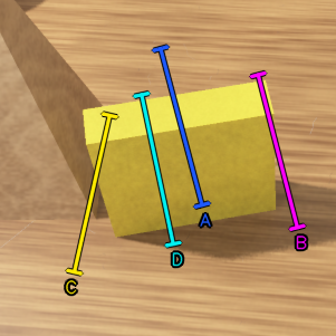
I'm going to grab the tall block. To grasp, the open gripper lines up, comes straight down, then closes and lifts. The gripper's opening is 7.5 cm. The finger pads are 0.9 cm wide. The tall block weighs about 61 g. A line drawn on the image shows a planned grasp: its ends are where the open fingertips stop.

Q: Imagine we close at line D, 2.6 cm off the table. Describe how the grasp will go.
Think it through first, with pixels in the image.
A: Open fingertips: (141, 94) and (173, 244)
Way in: clear.
The fingers overlap it by 3.6 cm from their tips.
Width at the pads: 1.8 cm
Once gripped, the pads press on it head-on.
Weight: about 61 g
Center of mass: (186, 163), 1.1 cm horizontally from the middle of where it's gripped
The pads can hold that.
Answer: It's held firmly, and lifts cleanly.
